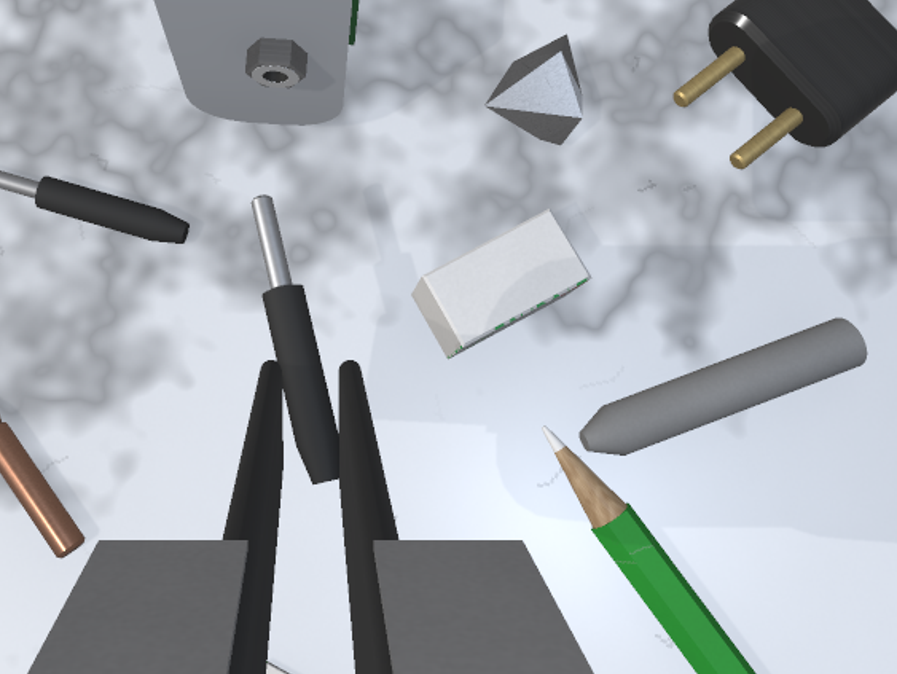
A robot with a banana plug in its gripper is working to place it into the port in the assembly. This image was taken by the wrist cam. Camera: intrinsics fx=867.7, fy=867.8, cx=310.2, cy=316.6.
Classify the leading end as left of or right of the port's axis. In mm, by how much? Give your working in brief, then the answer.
Leading end at [261, 197], port at [275, 76]
Gap along the axis ≈ 21.2 mm
Pushed straight in, it lands at [270, 89]
Its miss has a component of 3.4 px left
Scale that way ≈ 5.43 px/mm
Offset = 3.4 / 5.43 = 0.6 mm
=> left, 0.6 mm
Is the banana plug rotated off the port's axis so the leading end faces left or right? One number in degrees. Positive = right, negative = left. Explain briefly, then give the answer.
Leading end at [261, 197]
50 mm back along its center line: [323, 467]
If it were straight, that would be at [236, 474]
The difference has a component of 85.8 px right
At about 5.78 px/mm, that's 85.8 / 5.78 = 14.8 mm
Its rear end leans asin(14.8 / 50) = 17° that way, so its leading end points left
=> -17
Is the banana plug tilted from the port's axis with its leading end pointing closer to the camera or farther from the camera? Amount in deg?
farther, 3 degrees
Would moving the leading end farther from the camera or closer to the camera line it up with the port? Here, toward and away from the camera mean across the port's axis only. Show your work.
Leading end at [261, 197], port at [275, 76]
Gap along the axis ≈ 21.2 mm
Pushed straight in, it lands at [270, 89]
Its miss has a component of 12.9 px farther from the camera
Scale that way ≈ 2.34 px/mm
Offset = 12.9 / 2.34 = 5.5 mm
=> closer
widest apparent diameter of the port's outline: 26 px
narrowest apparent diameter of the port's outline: 11 px
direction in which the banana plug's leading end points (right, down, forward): [-0.23, -0.95, 0.19]
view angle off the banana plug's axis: 70 degrees
